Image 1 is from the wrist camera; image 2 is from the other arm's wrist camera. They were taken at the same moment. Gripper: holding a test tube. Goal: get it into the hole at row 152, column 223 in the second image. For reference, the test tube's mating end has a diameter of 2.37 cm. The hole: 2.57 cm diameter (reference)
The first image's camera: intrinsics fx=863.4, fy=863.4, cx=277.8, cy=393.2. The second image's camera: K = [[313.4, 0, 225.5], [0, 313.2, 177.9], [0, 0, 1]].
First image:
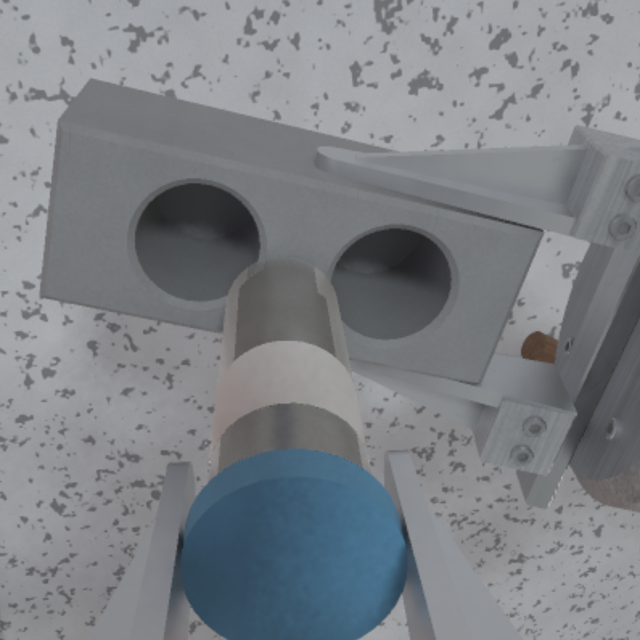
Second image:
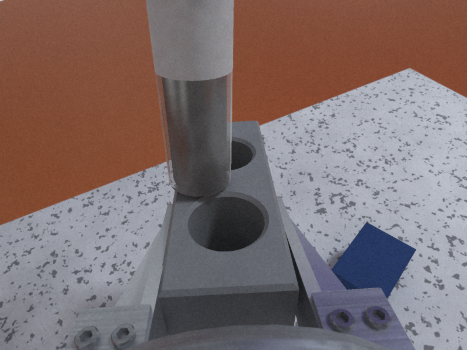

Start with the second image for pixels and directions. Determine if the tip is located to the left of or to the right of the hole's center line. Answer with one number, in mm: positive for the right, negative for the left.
-10.4

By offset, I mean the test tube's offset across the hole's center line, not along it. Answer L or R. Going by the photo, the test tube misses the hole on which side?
L

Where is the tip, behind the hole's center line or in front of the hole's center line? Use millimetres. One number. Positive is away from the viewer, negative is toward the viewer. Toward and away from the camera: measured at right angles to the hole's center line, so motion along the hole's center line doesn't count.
-19.3

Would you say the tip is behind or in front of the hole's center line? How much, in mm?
in front, 19.3 mm

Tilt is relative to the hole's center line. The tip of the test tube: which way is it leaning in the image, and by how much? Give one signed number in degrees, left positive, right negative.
3°

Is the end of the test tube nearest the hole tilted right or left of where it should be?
left

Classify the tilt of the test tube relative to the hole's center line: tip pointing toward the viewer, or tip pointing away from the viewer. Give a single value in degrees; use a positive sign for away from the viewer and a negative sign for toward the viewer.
-1
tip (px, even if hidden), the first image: (281, 308)
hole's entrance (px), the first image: (197, 247)
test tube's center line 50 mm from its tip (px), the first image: (287, 428)
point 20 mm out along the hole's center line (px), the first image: (190, 288)
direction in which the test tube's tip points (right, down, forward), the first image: [-0.01, -0.47, 0.88]
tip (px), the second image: (200, 179)
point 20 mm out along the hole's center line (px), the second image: (220, 109)
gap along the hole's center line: 0.8 mm
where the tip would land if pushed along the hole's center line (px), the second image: (200, 180)
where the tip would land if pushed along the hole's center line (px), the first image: (281, 307)

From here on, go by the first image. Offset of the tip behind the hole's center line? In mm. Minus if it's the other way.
12.6

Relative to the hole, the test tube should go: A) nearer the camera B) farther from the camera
A

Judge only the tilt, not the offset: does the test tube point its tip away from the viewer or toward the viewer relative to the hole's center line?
away

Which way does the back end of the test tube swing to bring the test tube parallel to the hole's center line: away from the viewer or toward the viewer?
away
